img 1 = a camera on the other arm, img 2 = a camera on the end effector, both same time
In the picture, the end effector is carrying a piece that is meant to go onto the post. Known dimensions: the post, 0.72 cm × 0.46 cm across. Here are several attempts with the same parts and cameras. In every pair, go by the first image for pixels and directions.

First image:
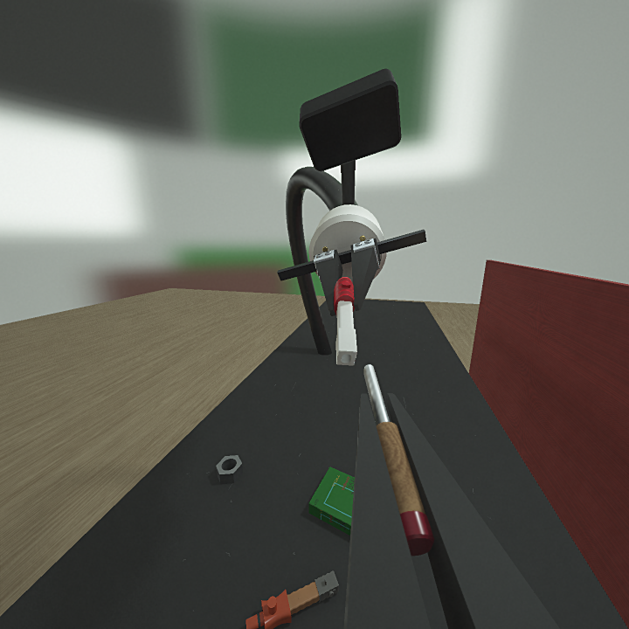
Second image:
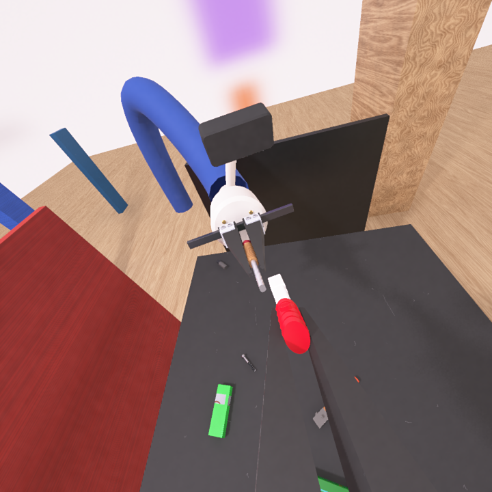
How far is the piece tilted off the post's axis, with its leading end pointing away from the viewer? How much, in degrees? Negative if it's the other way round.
14.3
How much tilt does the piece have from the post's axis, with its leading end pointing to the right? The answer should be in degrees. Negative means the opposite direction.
-7.1
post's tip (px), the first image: (368, 370)
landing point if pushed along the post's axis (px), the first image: (347, 364)

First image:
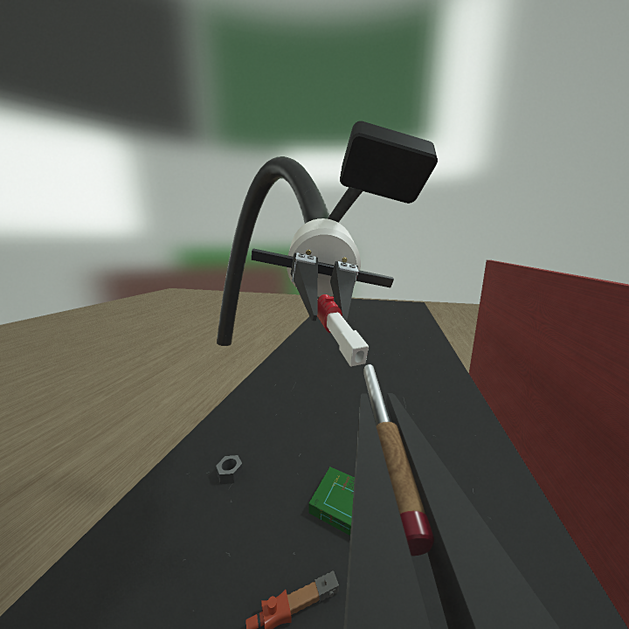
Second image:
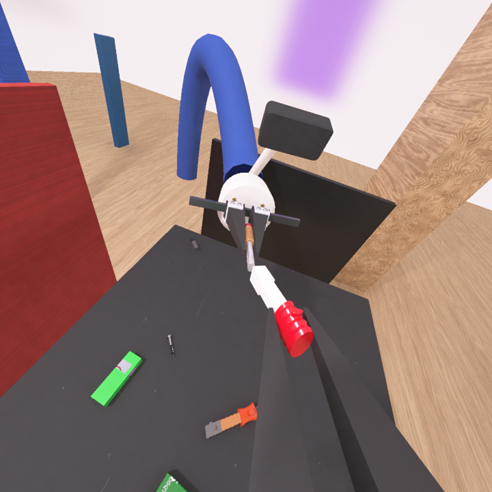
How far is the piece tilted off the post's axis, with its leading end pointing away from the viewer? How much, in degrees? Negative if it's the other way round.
6.6
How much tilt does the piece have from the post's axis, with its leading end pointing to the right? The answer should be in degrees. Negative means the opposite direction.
16.7
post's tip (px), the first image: (368, 370)
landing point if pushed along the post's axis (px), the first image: (362, 367)

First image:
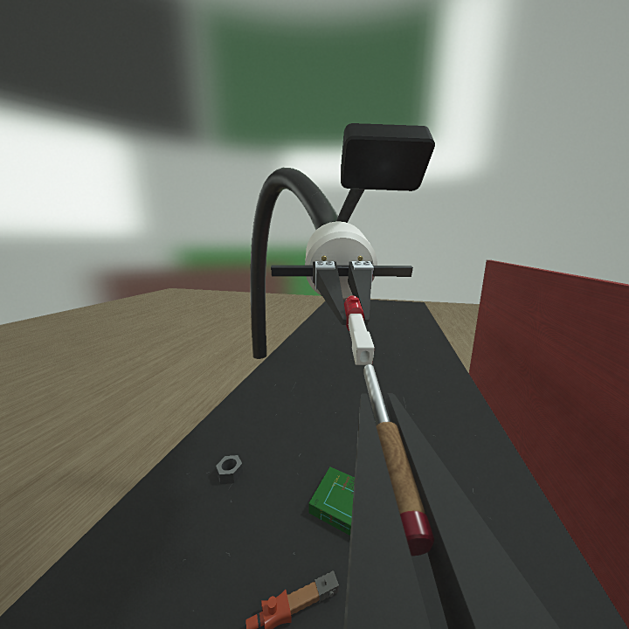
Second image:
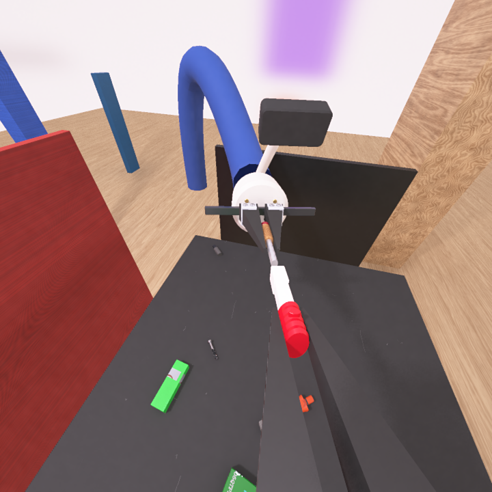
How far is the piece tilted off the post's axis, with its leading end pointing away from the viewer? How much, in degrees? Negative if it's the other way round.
0.0
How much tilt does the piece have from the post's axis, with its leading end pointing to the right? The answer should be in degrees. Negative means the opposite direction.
0.0
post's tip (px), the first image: (368, 370)
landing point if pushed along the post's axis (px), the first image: (368, 370)
